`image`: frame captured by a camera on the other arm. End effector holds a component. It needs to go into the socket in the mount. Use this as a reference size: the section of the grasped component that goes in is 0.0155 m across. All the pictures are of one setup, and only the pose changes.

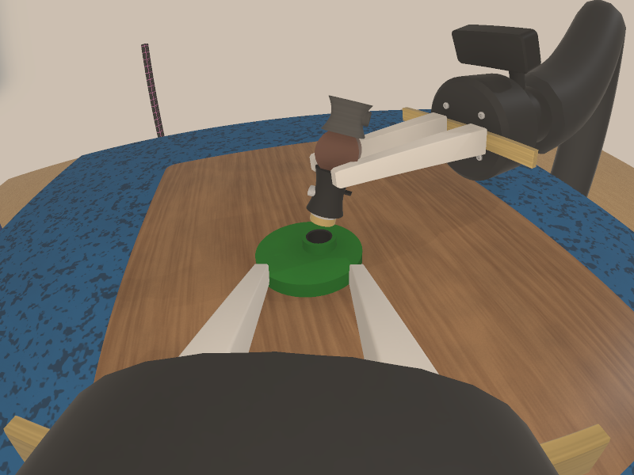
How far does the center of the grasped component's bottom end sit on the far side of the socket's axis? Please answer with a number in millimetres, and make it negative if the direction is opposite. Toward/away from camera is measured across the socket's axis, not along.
-12.1

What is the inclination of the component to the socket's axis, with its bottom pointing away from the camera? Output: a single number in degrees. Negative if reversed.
-8.6

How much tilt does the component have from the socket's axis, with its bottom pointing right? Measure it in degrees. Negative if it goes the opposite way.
-15.3
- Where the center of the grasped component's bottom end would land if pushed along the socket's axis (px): (323, 246)

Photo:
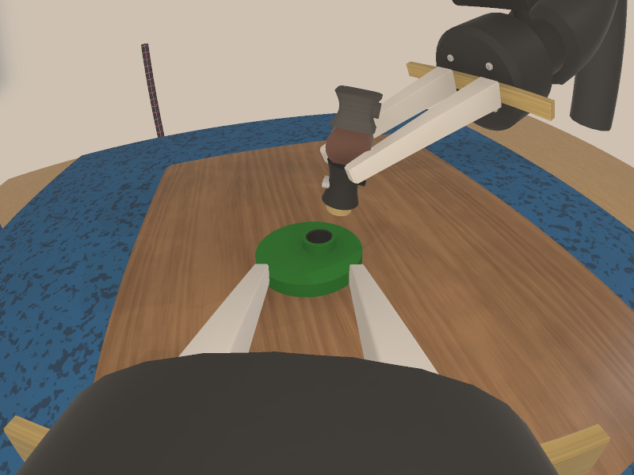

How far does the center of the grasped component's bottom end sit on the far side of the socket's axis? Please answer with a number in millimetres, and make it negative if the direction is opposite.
-5.0

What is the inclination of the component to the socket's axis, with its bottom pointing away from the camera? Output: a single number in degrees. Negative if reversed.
4.7

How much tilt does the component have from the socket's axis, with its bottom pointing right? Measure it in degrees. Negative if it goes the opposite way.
-9.6
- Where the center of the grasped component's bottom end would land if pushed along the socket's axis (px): (339, 239)

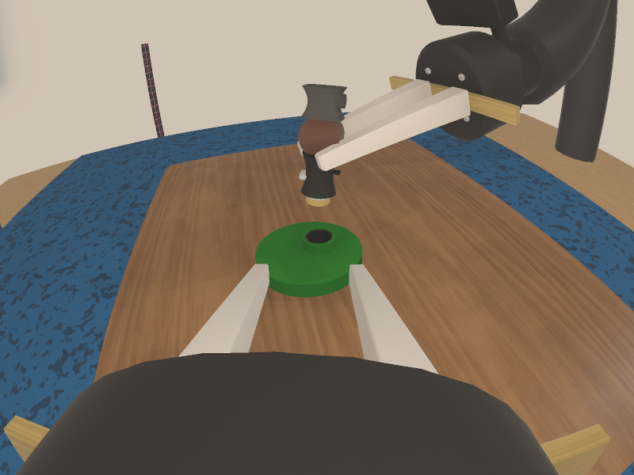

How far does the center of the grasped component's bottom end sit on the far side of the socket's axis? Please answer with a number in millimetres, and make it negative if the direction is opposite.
6.1

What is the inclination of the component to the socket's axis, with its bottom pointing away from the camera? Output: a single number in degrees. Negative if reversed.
-2.7

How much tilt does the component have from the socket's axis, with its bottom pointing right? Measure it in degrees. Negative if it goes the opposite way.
-6.2
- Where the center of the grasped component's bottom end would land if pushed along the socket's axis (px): (319, 231)
